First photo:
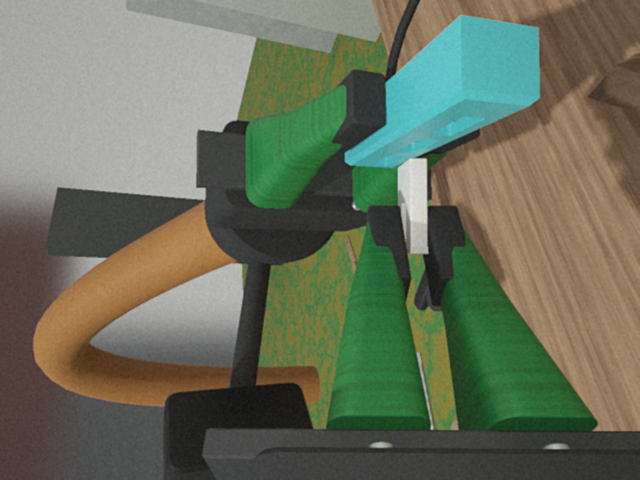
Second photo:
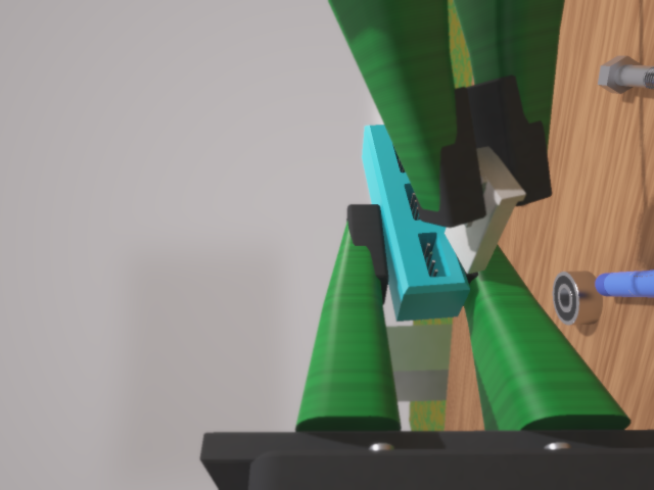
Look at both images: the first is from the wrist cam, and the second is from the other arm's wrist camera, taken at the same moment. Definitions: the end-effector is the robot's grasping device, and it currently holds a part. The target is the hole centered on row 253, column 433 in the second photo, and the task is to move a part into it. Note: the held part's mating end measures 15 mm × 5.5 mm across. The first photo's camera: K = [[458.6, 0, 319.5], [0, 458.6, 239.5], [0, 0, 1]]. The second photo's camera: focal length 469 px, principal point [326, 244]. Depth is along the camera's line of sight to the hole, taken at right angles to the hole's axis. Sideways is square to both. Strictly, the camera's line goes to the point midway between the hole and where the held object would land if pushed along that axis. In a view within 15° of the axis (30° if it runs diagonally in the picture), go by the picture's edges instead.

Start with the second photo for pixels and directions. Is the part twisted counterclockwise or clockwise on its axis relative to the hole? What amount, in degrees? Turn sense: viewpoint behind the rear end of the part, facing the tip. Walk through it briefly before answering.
Across its tip, its midline runs from [455, 253] to [473, 249]
Matched to the hole, that would run from [454, 251] to [473, 250]
So it's rolled about 10° counterclockwise
Answer: counterclockwise, 10 degrees
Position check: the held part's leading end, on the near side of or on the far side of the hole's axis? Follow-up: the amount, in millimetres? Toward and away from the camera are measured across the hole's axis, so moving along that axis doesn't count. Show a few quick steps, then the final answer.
The second photo: tip at [464, 251], hole at [433, 253]
The first photo: tip at [411, 162], hole at [387, 161]
Let g be the gap along the axis, d the offset away from the second photo's camera, and s the offset to the right in the second photo
s ≈ 7.5 mm
In the second photo it looks 3.2 mm out along the axis: 0.63 g + 0.78 d - 0.03 s = 3.2
In the first photo it looks 0.8 mm out along the axis: 0.98 g - 0.12 d + 0.17 s = 0.8
Solving: g = 0.0 mm, d = 4.4 mm
Answer: far side, 4.4 mm
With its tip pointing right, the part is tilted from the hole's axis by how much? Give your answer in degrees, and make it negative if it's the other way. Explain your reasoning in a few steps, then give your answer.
Tip at [464, 251]
20 mm back along its center line: [483, 201]
If it were straight, that would be at [483, 201]
The difference has a component of 0.0 px left
At about 4.27 px/mm, that's 0.0 / 4.27 = 0.0 mm
Its rear end leans asin(0.0 / 20) = 0° that way
Answer: 0
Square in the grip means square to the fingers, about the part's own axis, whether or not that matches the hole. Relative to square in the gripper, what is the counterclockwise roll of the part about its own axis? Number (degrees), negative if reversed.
-6
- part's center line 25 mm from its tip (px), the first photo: [412, 238]
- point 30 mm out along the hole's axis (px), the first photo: [387, 253]
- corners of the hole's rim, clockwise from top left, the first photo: [370, 165], [388, 155], [406, 156], [386, 166]
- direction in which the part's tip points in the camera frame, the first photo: [0.00, -1.00, 0.04]
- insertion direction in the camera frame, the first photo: [0.00, -1.00, 0.04]
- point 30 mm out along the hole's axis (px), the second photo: [458, 173]
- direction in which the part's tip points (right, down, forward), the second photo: [-0.01, 0.62, 0.79]
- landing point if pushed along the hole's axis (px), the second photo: [464, 251]
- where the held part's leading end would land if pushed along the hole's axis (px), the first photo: [411, 162]
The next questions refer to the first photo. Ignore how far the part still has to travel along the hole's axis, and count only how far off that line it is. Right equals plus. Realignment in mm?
-7.8 mm
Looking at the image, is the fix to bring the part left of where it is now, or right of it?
The fix is to bring it left.
